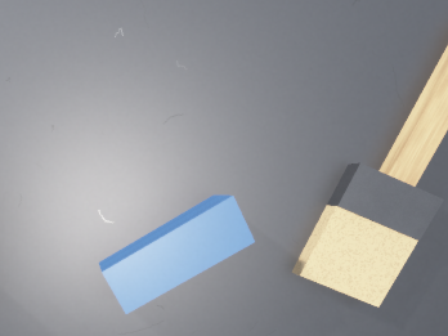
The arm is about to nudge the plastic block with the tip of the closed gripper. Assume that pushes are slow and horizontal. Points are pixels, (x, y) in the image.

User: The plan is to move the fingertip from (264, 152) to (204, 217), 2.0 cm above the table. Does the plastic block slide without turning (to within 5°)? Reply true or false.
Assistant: true
